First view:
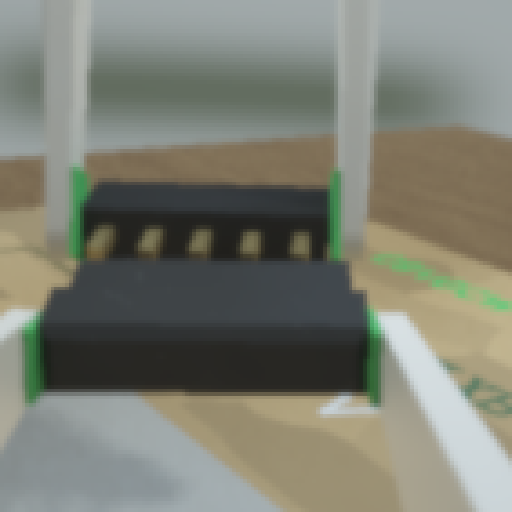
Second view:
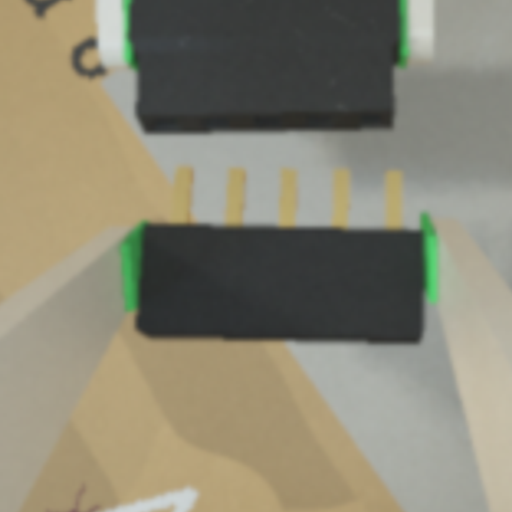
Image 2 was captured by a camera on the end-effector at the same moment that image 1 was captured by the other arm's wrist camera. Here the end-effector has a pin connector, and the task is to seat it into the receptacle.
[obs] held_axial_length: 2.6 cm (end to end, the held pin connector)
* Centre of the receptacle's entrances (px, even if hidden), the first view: (215, 283)
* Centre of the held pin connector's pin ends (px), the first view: (196, 258)
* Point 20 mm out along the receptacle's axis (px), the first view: (222, 229)
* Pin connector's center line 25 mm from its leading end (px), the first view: (214, 208)
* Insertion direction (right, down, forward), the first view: [0.02, 0.43, -0.90]
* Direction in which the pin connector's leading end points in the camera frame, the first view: [-0.03, 0.37, -0.93]
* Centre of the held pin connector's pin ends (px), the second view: (289, 170)
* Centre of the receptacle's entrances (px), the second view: (267, 122)
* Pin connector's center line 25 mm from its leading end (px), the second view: (282, 334)
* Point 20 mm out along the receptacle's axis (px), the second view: (267, 245)
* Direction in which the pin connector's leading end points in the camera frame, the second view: [0.02, -0.96, 0.26]
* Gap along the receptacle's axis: 8.2 mm
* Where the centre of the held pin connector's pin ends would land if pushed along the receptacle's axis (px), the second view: (289, 121)
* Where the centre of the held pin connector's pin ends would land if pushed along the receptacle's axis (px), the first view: (192, 281)
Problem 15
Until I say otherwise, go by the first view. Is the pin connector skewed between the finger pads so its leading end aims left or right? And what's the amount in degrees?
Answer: Left, 3.0 degrees
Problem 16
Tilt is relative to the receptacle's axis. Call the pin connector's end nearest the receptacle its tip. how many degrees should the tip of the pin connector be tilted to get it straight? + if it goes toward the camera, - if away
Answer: -3.7°
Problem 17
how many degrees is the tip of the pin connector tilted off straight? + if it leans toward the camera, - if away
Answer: +3.7°
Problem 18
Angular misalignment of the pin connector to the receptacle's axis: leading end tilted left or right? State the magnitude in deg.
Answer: Left, 3.6 degrees
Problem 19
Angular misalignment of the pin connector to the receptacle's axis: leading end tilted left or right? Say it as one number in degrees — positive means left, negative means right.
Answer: 3.6
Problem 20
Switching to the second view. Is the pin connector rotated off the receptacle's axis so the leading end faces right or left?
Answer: Right
